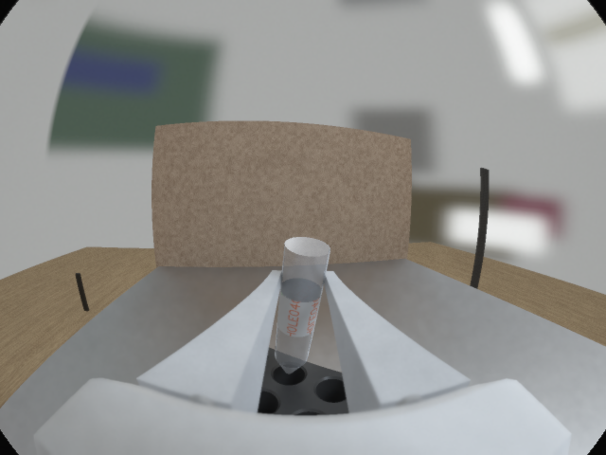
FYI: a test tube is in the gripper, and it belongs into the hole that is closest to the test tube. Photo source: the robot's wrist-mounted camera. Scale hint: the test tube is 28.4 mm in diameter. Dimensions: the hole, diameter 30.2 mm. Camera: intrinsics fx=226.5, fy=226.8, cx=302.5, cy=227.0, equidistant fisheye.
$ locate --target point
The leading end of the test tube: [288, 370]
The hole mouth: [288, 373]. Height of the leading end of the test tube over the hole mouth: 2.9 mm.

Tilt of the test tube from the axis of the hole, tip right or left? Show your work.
Tip at [288, 370]
50 mm back along its center line: [294, 336]
If it were straight, that would be at [288, 328]
The difference has a component of 5.8 px right
At about 1.24 px/mm, that's 5.8 / 1.24 = 4.7 mm
Its rear end leans asin(4.7 / 50) = 5° that way, so its tip points left
=> Left
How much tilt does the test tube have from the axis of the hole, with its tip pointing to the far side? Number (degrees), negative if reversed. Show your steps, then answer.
If it were straight, the test tube would be seen about 47° from end-on
It's seen about 34° from end-on
Its rear end leans 47 - 34 = 13° to the near side, so its tip points to the far side
=> 13
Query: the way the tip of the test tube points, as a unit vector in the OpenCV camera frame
[-0.12, 0.94, 0.33]
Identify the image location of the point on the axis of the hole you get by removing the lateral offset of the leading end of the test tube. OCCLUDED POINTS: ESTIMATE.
[288, 370]
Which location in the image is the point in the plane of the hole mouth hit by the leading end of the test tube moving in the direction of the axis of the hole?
[288, 373]
